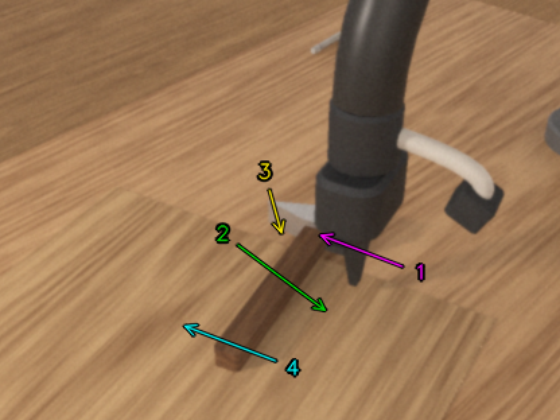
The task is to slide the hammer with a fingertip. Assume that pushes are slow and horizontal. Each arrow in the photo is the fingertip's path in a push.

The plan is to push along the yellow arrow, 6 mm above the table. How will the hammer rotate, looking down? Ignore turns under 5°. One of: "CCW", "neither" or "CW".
CCW
